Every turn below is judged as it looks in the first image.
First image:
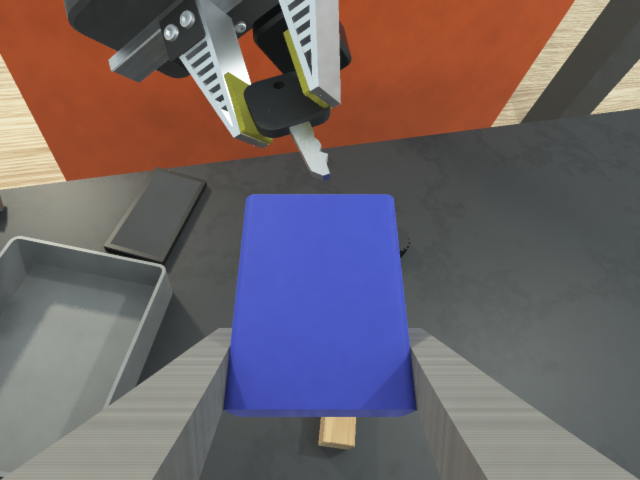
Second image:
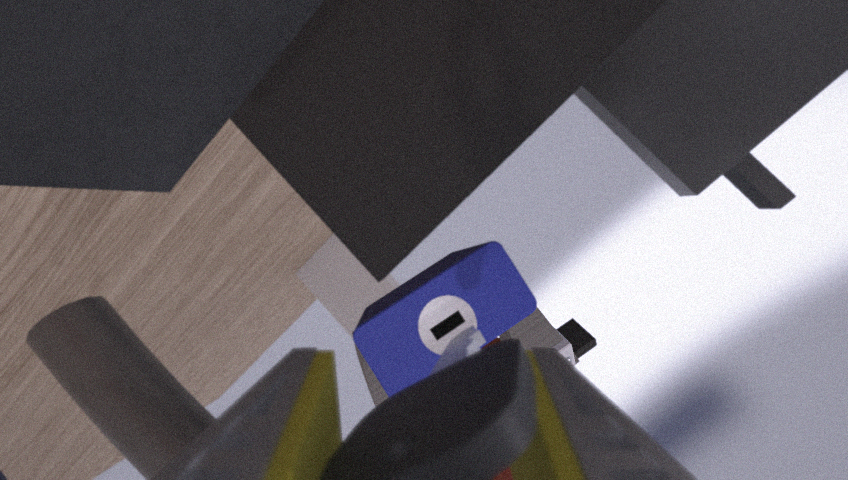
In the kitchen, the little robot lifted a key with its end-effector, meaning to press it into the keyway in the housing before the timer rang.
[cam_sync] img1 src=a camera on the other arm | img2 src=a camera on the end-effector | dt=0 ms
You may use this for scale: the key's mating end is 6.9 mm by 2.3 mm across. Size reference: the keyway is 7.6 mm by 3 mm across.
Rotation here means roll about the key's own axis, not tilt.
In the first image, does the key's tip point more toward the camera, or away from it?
toward
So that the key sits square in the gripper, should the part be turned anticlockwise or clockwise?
anticlockwise
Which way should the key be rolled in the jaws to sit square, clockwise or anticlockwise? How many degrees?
31 deg anticlockwise
